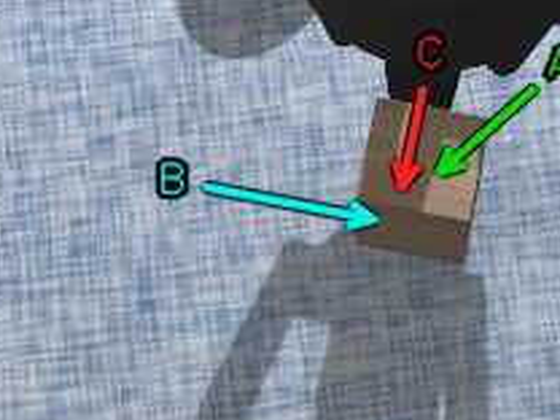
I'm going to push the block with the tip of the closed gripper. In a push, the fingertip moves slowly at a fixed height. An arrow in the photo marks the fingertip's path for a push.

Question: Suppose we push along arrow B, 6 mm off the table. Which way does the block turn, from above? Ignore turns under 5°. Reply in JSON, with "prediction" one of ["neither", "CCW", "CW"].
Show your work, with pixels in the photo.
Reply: The push goes from [206, 187] to [372, 219].
In the photo, it goes mostly right.
The center of mass is at [420, 182]. Projected to the push's height, it's at [419, 196].
The push's line passes below the center of mass.
Pushing right, below the center of mass, turns it counterclockwise.
Answer: {"prediction": "CCW"}
